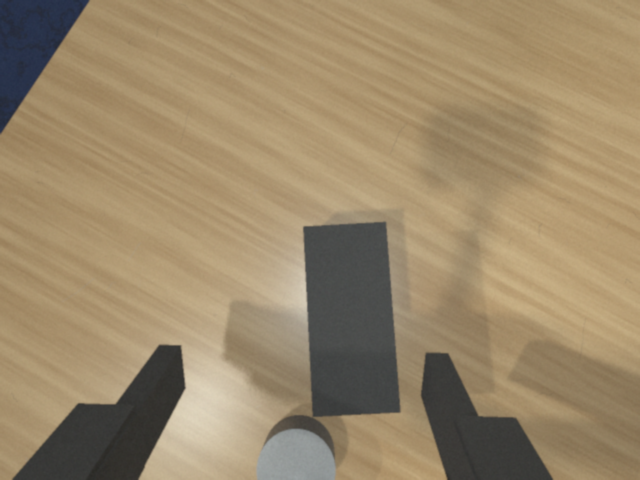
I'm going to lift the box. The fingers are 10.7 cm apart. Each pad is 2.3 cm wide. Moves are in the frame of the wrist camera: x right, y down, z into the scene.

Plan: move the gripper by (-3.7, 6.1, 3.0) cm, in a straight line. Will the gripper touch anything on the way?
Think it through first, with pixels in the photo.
Path of the gripper's tip: (302, 369) to (234, 467)
Height above the table: 5.1 cm to 1.4 cm
After 2.1 cm, a finger hits the box at (400, 412).
Answer: Yes

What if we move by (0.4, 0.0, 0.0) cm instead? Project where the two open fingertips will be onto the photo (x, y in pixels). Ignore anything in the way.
(194, 365) and (432, 372)
